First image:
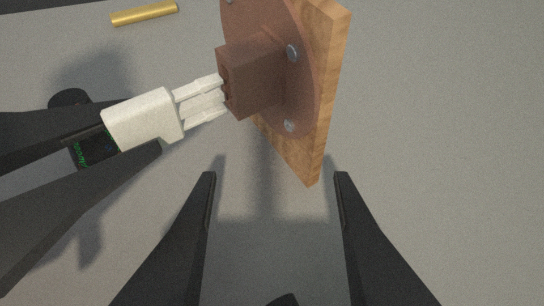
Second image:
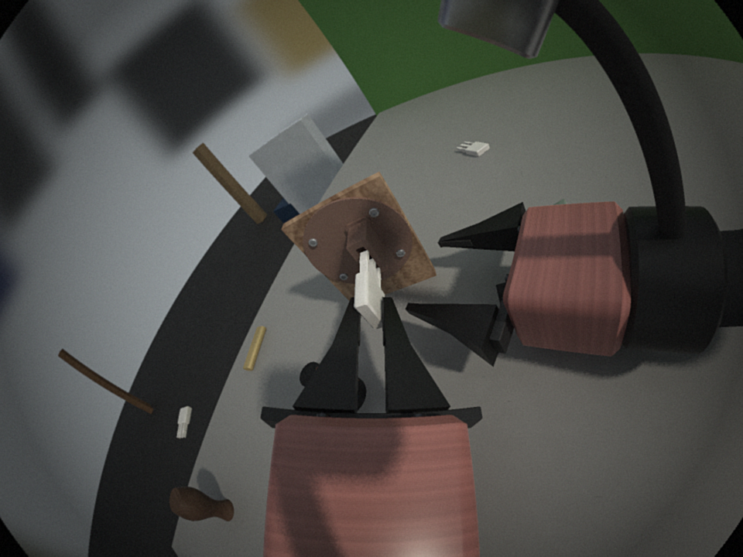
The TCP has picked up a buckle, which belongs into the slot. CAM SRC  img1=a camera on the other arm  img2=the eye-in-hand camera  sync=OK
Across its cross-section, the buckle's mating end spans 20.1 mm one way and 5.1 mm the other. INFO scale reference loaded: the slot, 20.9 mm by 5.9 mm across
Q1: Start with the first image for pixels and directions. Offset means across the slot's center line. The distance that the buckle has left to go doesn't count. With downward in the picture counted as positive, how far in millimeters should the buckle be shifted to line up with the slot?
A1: -1.4 mm

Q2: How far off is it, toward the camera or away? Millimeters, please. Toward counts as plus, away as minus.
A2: +1.6 mm

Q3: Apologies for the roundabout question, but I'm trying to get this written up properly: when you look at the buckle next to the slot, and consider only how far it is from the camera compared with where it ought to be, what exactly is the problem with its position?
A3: It's too close to the camera
